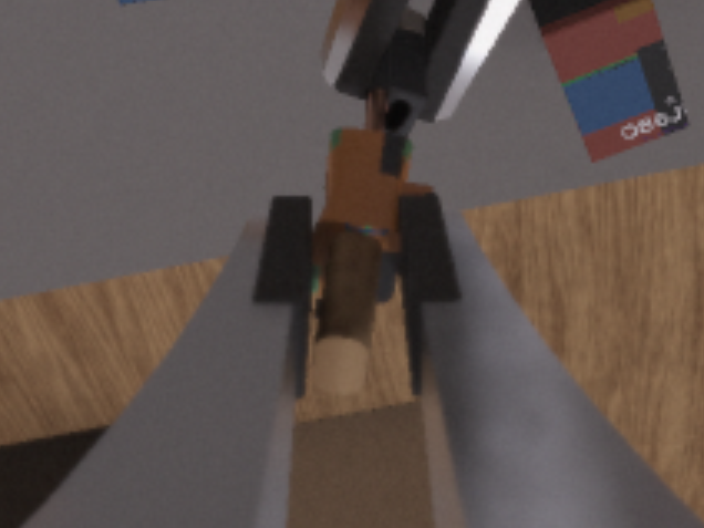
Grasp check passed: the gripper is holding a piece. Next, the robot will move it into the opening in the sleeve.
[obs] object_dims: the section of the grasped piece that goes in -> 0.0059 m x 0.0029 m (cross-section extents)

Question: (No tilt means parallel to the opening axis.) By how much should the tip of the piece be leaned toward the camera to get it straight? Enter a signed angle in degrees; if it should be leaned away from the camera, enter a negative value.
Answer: 2°

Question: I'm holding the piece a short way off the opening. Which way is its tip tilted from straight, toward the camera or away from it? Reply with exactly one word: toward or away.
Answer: away

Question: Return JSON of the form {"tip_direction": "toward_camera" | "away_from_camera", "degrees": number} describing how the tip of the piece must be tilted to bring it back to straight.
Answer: {"tip_direction": "toward_camera", "degrees": 2}

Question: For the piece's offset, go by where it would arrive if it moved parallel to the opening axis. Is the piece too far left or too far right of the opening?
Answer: left

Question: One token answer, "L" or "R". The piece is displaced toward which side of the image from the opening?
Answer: L

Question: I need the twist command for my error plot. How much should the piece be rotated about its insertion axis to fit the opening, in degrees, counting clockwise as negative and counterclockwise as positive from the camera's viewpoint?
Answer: -17°

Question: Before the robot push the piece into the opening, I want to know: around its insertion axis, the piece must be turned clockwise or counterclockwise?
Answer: Clockwise

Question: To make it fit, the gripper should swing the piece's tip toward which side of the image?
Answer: Left

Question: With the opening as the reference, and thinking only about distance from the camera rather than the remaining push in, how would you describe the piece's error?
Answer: Closer to the camera than the target

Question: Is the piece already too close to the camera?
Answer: Yes

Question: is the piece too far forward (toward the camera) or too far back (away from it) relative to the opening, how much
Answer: too far forward, 2.8 mm
